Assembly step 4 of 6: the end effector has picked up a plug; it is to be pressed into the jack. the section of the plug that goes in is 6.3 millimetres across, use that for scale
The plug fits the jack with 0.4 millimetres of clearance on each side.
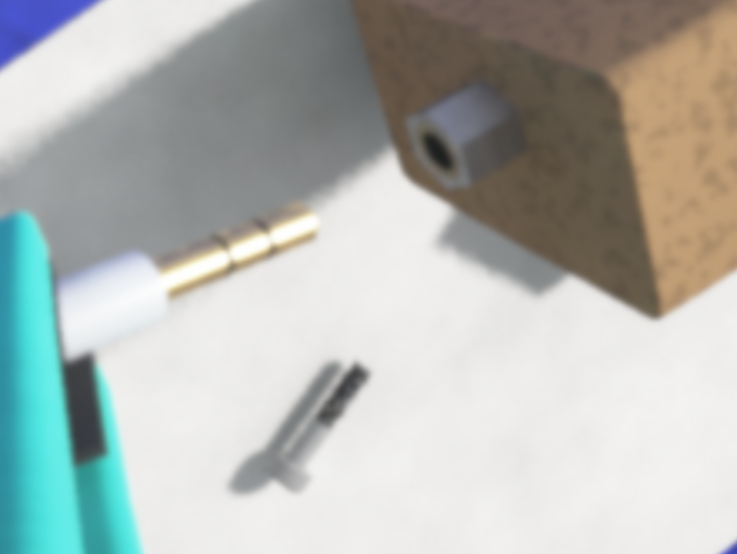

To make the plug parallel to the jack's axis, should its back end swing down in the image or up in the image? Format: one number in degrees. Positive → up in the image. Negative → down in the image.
-7
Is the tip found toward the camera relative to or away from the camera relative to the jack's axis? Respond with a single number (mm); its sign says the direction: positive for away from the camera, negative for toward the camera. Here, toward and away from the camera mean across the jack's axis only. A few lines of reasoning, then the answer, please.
Tip at [307, 220], jack at [437, 151]
Gap along the axis ≈ 23.8 mm
Pushed straight in, it lands at [435, 144]
Its miss has a component of 1.9 px toward the camera
Scale that way ≈ 2.89 px/mm
Offset = 1.9 / 2.89 = 0.7 mm
=> -0.7
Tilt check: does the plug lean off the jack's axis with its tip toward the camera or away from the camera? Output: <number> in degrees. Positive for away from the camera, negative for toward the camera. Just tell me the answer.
17
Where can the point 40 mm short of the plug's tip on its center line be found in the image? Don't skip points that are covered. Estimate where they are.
[85, 311]
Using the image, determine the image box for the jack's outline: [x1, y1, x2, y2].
[421, 131, 453, 171]
